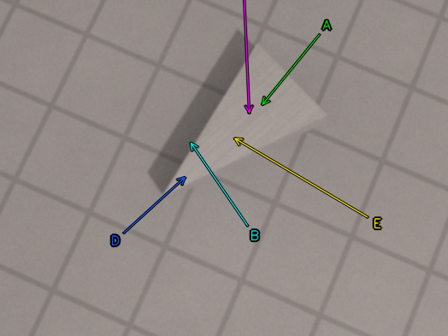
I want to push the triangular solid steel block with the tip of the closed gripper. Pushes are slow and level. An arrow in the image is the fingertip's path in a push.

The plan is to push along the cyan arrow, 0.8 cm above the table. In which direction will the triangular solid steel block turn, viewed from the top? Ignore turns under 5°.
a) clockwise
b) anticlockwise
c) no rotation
a

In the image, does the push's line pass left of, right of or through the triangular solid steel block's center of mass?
Left of it

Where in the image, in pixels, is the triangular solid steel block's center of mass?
(248, 122)

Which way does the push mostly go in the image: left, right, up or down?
up
